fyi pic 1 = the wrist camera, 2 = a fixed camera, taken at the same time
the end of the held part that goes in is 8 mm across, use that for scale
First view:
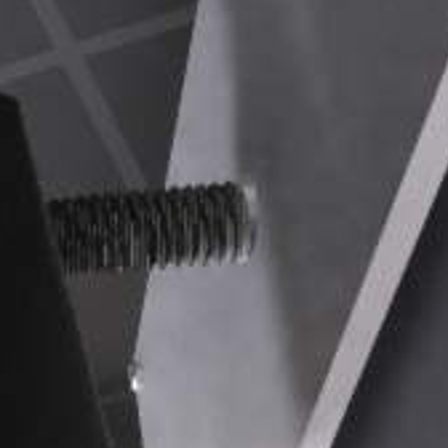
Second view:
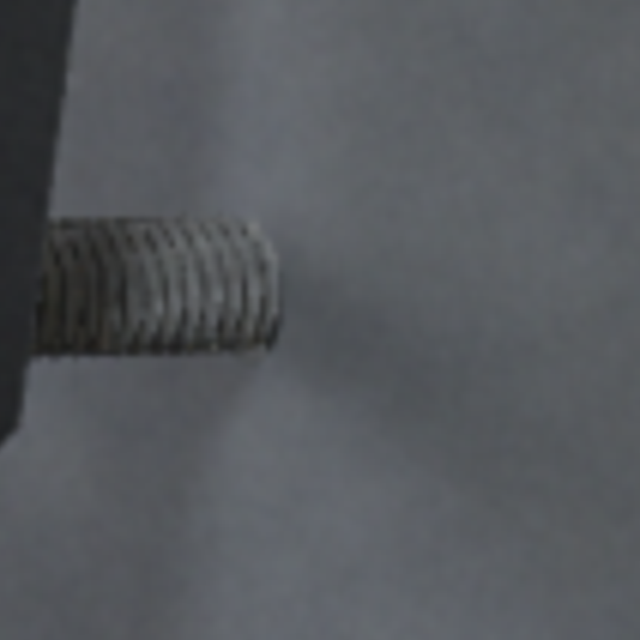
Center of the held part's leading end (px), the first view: (240, 221)
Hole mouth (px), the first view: (245, 210)
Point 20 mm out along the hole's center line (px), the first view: (34, 210)
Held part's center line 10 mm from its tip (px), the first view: (135, 230)
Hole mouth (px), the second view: (245, 290)
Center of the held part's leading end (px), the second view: (246, 284)
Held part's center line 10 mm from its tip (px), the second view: (93, 287)
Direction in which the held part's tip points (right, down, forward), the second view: [0.91, 0.00, 0.42]
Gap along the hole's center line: 0.5 mm
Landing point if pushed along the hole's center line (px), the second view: (253, 283)
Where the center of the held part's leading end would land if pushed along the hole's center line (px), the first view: (245, 221)
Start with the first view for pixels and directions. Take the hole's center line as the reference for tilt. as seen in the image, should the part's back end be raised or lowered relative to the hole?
it should be raised.
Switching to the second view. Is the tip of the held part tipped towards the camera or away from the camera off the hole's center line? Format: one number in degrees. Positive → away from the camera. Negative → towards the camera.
4
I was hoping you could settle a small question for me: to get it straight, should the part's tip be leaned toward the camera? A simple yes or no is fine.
Yes
